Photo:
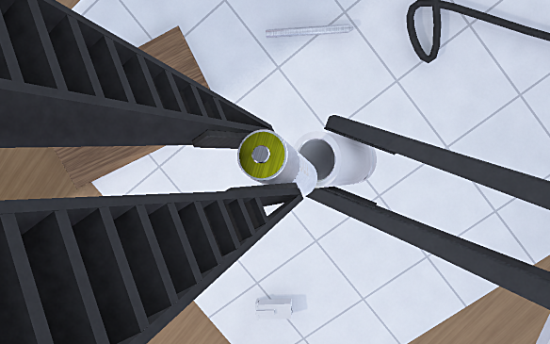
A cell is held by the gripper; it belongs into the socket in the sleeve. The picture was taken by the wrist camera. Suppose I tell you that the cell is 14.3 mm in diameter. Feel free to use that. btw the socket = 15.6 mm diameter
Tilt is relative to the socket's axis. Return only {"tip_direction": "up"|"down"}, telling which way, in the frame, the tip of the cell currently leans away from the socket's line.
{"tip_direction": "down"}
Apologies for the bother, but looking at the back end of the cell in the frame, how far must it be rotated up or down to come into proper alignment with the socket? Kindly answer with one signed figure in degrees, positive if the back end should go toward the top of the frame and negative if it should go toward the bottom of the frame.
-9°
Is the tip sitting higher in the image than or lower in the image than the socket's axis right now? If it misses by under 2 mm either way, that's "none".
lower
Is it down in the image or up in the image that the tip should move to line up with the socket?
up
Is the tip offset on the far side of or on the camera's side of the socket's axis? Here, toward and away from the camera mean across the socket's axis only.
far side
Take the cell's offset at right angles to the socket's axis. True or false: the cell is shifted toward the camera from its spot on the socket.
False
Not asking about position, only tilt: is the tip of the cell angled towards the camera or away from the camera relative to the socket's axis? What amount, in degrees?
away, 18 degrees
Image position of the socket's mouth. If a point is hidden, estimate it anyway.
[315, 159]
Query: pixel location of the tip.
[298, 178]
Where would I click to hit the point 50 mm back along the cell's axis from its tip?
[261, 154]
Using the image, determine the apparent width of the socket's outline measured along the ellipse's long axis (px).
42 px
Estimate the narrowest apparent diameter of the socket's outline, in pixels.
37 px
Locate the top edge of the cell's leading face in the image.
[298, 159]
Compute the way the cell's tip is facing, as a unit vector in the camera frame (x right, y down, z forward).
[0.21, 0.14, 0.97]
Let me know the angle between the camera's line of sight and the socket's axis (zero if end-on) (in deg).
28 degrees
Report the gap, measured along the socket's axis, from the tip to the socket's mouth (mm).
4 mm
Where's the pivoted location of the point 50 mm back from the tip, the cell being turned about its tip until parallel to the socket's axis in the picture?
[210, 183]
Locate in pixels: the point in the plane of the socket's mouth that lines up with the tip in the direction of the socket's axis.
[303, 177]
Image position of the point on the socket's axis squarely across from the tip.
[310, 159]
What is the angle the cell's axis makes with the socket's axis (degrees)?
20 degrees
